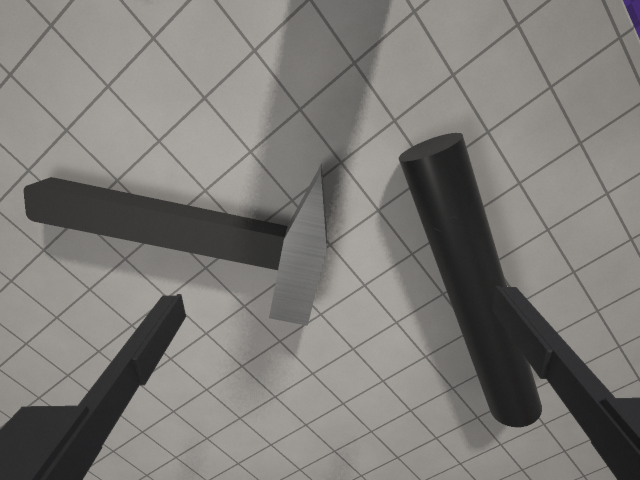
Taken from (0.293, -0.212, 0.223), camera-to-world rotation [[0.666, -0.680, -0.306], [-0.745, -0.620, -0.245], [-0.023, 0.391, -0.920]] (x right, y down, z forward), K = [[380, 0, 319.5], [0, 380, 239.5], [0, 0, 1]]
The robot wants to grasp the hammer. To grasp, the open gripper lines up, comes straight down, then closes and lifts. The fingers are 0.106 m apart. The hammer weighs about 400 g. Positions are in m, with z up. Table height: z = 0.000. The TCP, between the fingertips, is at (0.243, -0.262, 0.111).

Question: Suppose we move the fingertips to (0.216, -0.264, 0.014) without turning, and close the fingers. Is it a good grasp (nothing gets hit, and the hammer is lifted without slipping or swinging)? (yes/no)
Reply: no

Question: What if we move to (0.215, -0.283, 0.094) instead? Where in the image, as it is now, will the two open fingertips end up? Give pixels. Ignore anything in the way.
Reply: (204, 352) and (455, 348)

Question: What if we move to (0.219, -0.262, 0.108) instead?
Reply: (151, 340) and (436, 334)

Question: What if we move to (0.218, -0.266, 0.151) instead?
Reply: (96, 451) and (489, 448)
